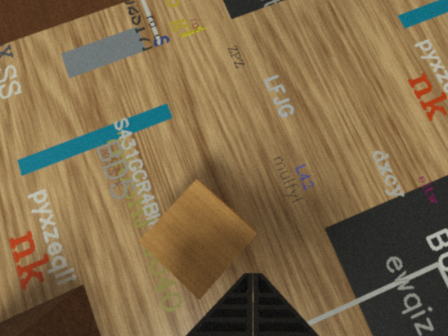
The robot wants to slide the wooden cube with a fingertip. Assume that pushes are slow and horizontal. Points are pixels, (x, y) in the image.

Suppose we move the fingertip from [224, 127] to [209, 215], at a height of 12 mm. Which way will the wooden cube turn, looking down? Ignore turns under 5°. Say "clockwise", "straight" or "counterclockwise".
counterclockwise
